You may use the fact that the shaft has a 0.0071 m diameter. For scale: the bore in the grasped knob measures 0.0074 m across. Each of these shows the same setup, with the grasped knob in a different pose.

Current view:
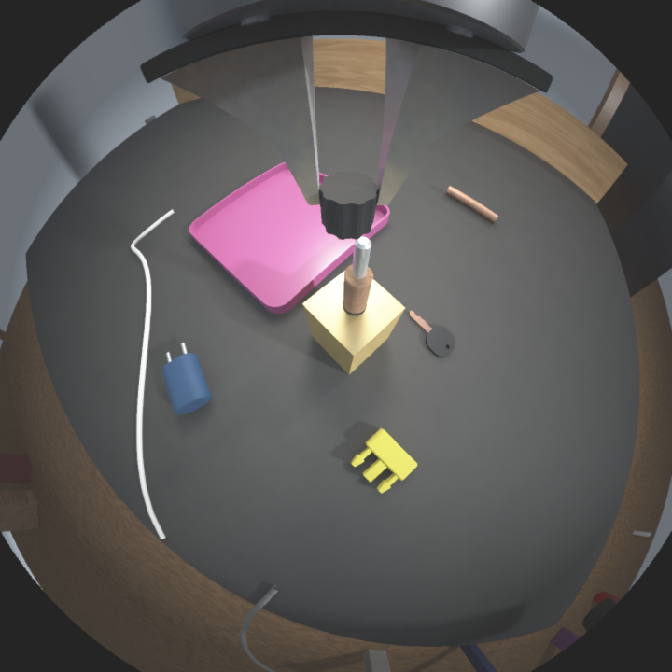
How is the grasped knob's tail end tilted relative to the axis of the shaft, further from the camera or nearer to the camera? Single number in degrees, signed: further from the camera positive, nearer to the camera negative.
-2.1
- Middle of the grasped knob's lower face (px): (347, 221)
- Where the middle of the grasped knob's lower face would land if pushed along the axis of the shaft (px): (346, 240)
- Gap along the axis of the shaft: 10.9 mm

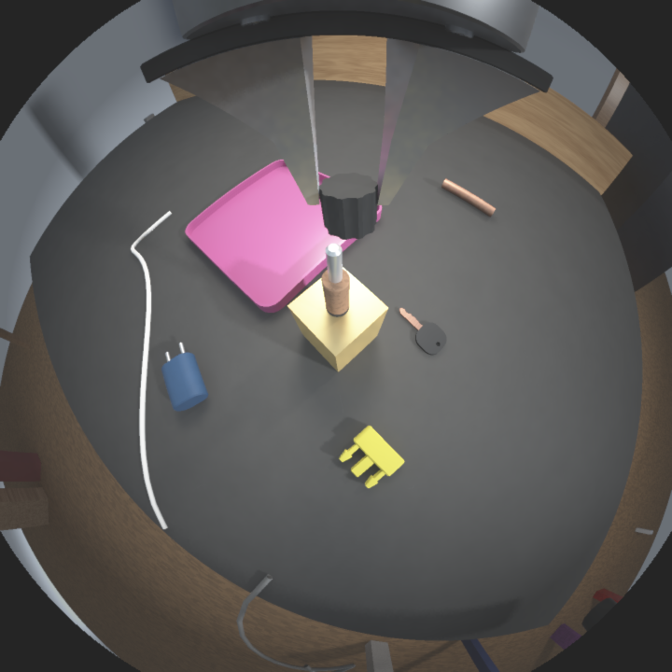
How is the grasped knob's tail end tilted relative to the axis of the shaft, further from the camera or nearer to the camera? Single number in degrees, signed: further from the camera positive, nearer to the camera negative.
+8.7
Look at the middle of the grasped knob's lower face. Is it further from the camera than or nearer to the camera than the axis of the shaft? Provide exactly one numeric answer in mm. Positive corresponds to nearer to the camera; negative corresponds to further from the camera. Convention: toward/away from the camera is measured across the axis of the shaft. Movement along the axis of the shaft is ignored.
-0.4
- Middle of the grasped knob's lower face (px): (350, 223)
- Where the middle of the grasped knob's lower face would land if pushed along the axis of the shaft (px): (349, 246)
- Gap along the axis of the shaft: 14.0 mm

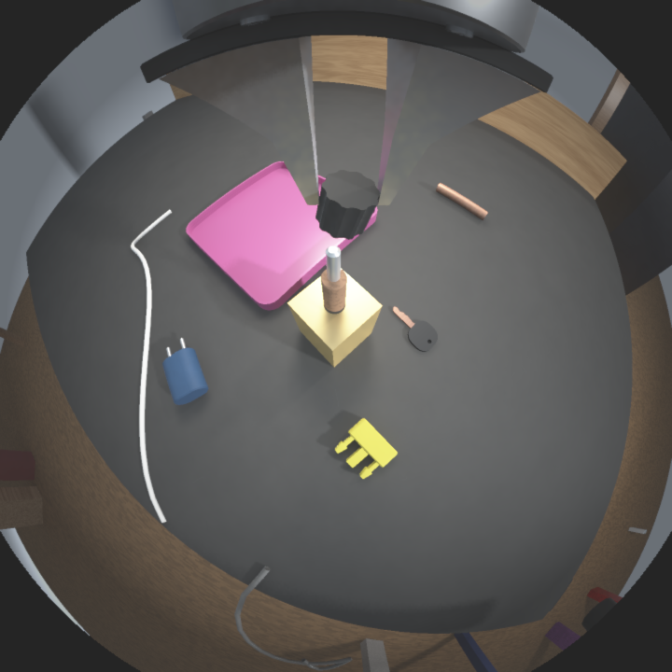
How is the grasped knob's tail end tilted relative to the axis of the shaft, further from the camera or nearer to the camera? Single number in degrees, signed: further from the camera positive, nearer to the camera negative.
-5.8
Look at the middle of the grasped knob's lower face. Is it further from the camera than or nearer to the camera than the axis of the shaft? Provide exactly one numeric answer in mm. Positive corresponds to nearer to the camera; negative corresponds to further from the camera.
+2.9
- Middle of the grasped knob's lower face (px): (341, 219)
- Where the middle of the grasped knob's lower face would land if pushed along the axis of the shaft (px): (340, 254)
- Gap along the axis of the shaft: 22.6 mm

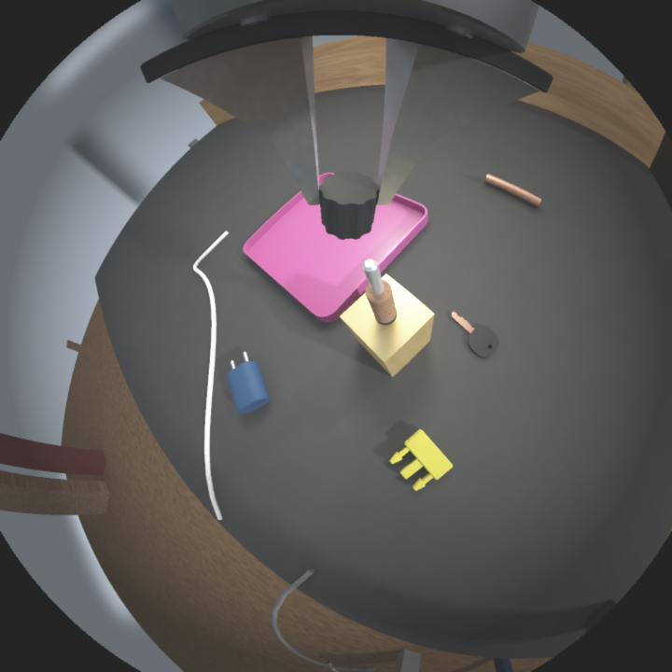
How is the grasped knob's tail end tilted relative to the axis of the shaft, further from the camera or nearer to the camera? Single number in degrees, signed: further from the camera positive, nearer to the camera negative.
-5.5
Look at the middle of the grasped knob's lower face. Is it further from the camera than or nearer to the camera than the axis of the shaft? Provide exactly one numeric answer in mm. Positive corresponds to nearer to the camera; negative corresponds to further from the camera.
-2.6
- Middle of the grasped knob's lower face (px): (347, 221)
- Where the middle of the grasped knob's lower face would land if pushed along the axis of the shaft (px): (363, 260)
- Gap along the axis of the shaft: 26.0 mm

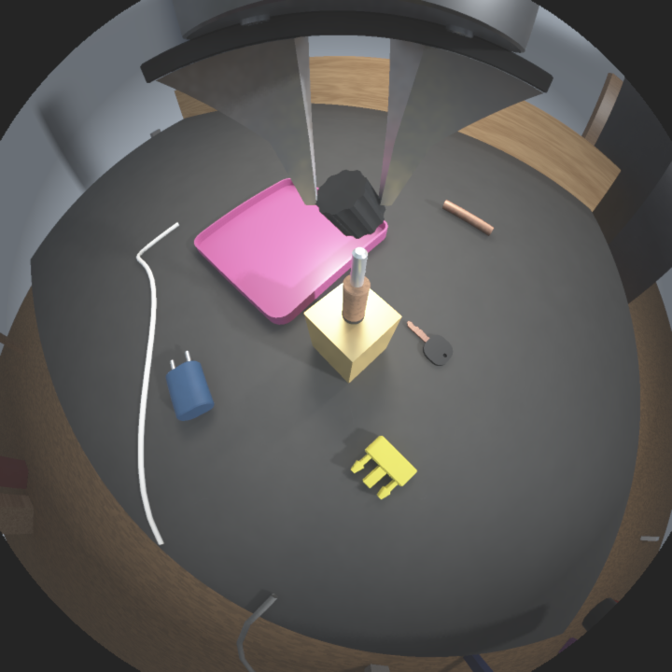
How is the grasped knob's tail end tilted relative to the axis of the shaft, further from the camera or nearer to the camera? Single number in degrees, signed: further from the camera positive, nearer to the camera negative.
-18.7
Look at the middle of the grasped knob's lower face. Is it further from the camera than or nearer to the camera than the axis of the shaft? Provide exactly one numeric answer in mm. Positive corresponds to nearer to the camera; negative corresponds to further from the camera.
+2.1
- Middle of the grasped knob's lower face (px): (361, 216)
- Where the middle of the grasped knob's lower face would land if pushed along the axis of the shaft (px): (358, 254)
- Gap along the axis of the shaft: 21.1 mm

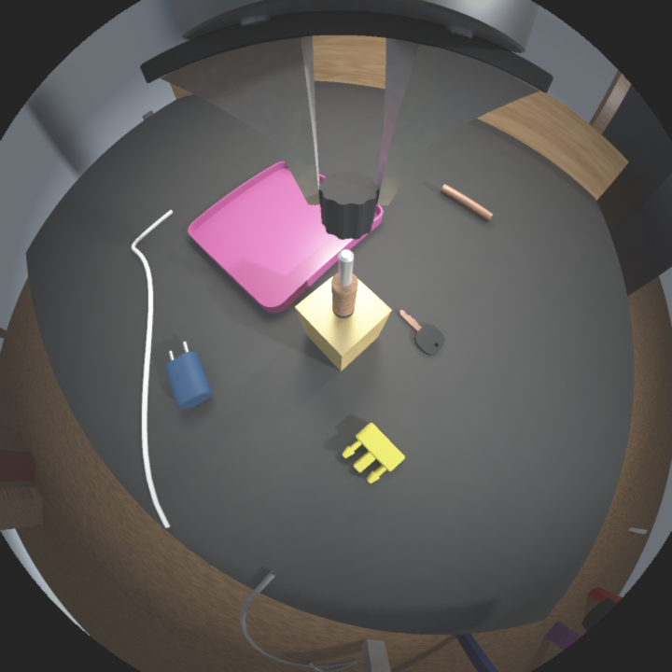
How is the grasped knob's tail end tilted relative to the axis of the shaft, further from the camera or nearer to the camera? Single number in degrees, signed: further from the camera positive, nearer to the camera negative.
0.0
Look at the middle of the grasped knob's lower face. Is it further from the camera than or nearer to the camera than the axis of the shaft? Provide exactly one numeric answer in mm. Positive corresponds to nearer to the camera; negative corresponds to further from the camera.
0.0
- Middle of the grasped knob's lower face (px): (347, 221)
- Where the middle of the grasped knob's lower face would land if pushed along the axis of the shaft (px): (346, 253)
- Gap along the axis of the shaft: 20.6 mm

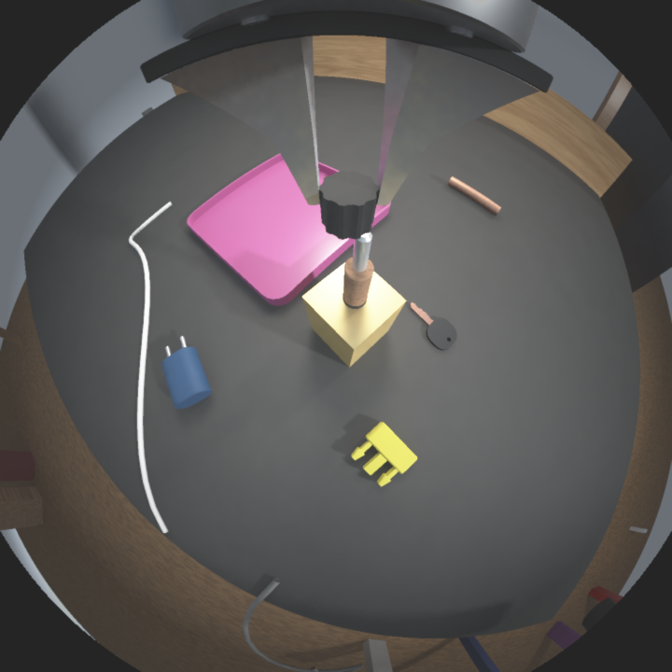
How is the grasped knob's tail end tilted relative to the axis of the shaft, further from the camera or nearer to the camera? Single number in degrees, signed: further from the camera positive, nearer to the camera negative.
-1.1
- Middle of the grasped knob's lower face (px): (347, 220)
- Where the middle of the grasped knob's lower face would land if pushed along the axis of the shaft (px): (346, 232)
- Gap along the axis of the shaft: 6.8 mm

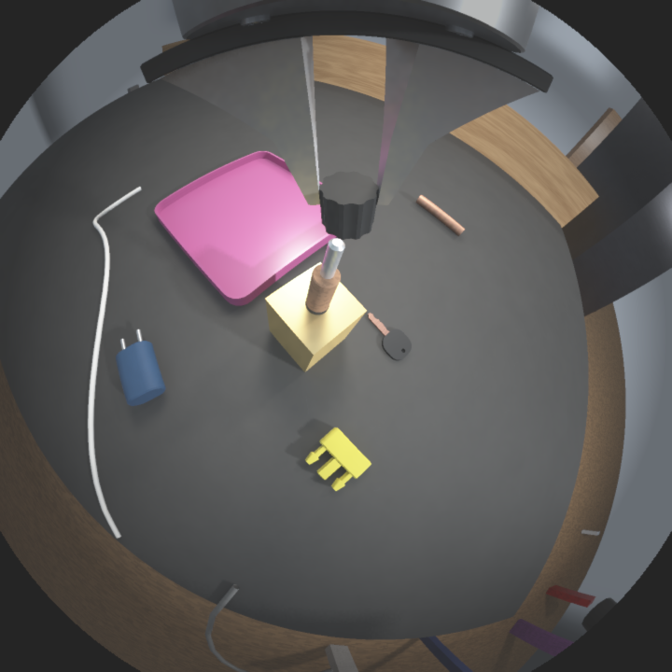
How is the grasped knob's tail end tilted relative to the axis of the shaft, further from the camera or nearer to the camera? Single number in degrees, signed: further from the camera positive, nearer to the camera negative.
-4.2
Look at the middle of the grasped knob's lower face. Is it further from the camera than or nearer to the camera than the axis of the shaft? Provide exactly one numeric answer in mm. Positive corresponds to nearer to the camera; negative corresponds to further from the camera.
-0.9
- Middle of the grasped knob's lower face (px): (347, 221)
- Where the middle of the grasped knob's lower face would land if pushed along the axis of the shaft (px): (340, 241)
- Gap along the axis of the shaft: 12.2 mm
